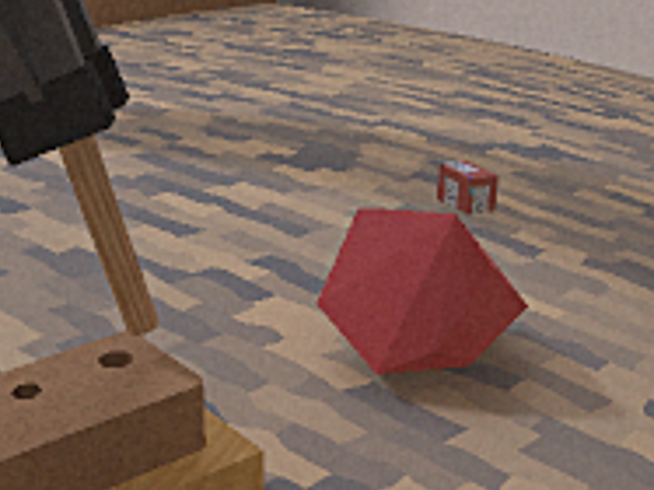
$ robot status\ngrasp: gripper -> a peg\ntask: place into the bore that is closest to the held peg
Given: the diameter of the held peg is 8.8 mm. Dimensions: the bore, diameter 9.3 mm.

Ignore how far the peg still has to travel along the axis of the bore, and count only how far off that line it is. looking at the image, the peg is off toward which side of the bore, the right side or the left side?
the right side
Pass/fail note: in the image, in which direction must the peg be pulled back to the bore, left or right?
Left
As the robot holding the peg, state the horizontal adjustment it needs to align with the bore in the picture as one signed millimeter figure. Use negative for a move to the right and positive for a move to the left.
+7.7 mm
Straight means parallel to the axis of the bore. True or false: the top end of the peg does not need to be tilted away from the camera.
False
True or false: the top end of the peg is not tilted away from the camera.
True
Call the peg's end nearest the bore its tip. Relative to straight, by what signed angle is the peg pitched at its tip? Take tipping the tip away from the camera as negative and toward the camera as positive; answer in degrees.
-12°
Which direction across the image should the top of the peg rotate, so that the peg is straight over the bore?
Right
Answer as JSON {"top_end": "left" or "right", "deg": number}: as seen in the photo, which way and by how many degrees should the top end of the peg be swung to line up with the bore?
{"top_end": "right", "deg": 13}
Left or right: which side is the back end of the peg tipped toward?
Left
